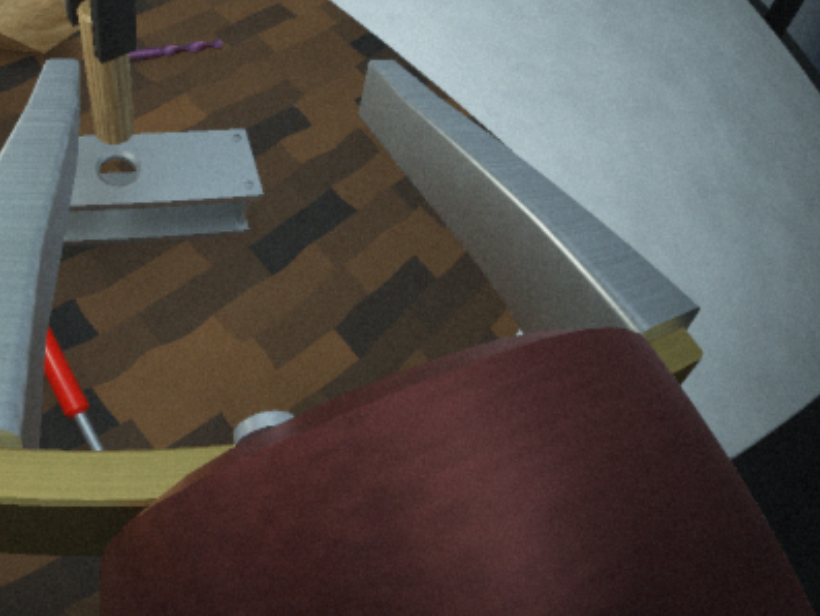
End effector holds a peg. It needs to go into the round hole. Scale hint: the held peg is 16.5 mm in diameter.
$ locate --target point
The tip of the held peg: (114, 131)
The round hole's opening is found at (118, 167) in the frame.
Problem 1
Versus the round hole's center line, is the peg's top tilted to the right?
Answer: No
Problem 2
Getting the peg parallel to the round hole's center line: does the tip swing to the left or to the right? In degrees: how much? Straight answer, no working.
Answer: Left, 7 degrees
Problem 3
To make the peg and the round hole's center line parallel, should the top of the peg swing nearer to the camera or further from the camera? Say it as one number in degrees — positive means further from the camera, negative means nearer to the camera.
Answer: -1
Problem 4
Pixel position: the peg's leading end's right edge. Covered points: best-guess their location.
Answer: (131, 131)
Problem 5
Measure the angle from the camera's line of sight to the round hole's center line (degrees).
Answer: 37 degrees
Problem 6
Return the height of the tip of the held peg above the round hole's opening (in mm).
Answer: 25.9 mm
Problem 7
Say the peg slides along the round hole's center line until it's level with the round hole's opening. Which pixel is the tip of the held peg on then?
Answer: (112, 168)
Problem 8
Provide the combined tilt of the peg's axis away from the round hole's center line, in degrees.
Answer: 7 degrees
